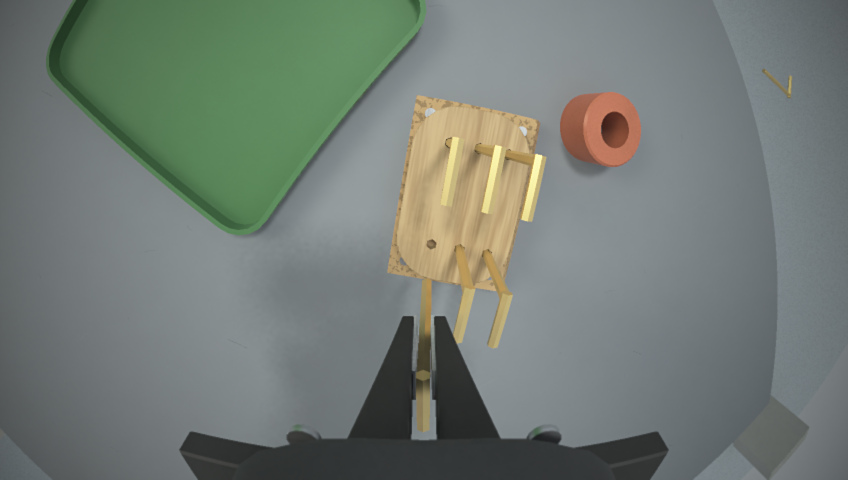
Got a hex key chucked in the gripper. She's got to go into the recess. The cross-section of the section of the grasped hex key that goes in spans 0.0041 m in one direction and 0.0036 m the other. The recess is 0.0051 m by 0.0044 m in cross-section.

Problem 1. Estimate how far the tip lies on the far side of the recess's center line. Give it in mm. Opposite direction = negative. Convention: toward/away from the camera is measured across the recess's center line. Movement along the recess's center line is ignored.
6.0
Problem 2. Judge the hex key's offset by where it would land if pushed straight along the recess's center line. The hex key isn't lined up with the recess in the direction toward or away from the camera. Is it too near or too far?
Too far
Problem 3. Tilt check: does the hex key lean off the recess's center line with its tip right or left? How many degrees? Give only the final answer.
left, 0.4°
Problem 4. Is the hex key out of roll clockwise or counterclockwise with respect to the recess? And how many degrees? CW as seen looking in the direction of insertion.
counterclockwise, 9.9°
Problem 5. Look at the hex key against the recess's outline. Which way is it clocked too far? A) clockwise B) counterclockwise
B
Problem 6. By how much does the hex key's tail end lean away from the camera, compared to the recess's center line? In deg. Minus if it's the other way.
6.0
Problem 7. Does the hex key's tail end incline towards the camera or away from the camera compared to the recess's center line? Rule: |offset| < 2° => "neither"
away
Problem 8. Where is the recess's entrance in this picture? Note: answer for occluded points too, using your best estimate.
(431, 244)
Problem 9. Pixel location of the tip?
(426, 282)
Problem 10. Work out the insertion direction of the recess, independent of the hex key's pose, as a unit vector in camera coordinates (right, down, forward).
[0.03, -0.27, 0.96]
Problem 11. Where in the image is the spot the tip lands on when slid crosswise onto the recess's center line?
(430, 267)
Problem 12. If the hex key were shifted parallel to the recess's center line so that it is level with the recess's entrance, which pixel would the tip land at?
(428, 256)
